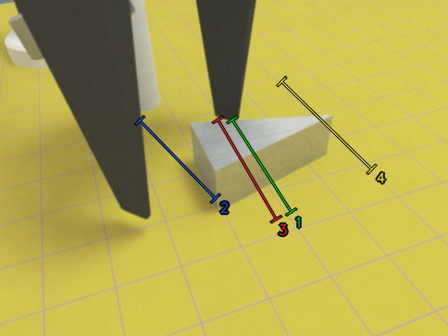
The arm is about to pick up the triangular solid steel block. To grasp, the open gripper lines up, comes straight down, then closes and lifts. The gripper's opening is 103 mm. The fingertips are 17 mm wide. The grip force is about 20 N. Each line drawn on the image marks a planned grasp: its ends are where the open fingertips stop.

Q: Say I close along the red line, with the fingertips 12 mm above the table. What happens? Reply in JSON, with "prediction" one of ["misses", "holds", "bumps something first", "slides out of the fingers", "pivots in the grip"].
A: {"prediction": "holds"}
